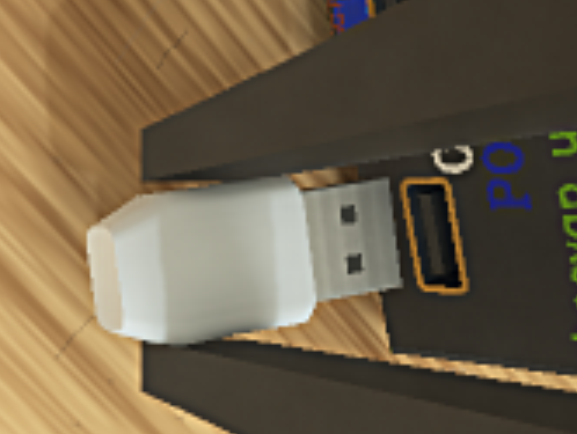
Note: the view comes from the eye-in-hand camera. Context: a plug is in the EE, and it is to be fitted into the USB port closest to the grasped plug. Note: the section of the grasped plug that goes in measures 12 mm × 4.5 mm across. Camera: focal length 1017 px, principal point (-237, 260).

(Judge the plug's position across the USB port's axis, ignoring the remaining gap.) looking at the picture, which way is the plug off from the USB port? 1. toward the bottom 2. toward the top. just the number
2
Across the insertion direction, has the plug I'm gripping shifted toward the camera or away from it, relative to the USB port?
It has shifted toward the camera.
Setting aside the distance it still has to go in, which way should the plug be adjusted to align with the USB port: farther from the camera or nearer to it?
Farther
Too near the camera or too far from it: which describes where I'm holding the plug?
Too near the camera.
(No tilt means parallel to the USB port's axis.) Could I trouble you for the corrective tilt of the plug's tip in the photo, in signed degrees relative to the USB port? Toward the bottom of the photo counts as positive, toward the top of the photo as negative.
-8°
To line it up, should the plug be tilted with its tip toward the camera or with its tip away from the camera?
Tilt it 5° with its tip away from the camera.
